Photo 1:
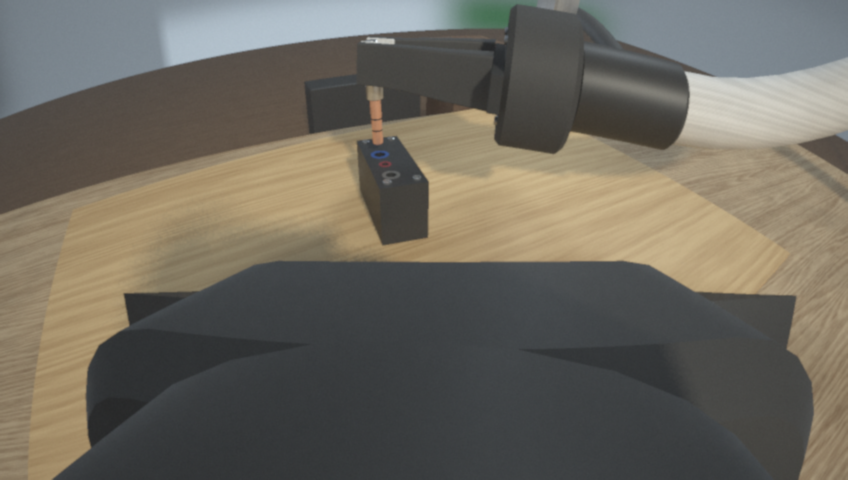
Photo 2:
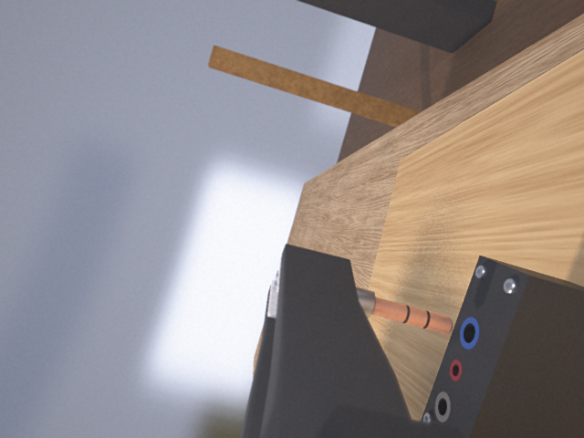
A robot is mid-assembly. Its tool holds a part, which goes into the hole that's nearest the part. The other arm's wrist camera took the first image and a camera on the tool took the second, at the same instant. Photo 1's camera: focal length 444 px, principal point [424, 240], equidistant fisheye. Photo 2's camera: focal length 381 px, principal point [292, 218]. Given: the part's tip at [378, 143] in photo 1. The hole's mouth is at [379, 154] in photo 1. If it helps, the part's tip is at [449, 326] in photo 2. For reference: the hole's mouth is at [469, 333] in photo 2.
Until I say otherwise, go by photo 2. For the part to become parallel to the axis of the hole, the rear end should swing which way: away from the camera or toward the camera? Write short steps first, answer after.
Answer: If it were straight, the part would be seen about 60° from end-on
It's seen about 62° from end-on
Its rear end leans 62 - 60 = 2° away from the camera, so its tip points toward the camera
=> toward
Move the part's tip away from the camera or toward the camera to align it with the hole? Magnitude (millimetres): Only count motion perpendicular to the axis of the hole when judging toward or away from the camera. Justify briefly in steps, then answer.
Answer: Photo 2: tip at [449, 326], hole at [469, 333]
Photo 1: tip at [378, 143], hole at [379, 154]
Let g be the gap along the axis, d the offset away from photo 2's camera, and s the offset downward in photo 2
s ≈ -0.5 mm
In photo 2 it looks 6.6 mm out along the axis: 0.84 g + 0.54 d = 6.6
In photo 1 it looks -0.8 mm across the axis (right is positive): -0.89 d + 0.45 s = -0.8
Solving: g = 7.4 mm, d = 0.6 mm
=> toward, 0.6 mm
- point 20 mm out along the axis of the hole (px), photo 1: [378, 124]
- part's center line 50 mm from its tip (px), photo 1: [372, 65]
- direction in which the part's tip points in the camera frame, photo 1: [0.02, 0.80, 0.60]
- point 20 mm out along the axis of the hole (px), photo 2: [417, 318]
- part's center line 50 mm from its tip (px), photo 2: [316, 290]
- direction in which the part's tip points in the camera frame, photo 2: [0.96, 0.27, 0.05]
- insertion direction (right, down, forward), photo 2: [0.96, 0.28, 0.09]
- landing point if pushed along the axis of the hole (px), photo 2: [468, 331]
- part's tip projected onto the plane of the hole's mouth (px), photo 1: [378, 154]
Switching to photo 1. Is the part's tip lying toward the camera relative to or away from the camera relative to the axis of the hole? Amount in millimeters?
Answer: away, 0.2 mm
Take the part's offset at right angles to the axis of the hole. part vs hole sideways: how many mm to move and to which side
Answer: 0.8 mm, right
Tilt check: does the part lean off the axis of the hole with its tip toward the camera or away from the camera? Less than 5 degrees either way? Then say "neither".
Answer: neither
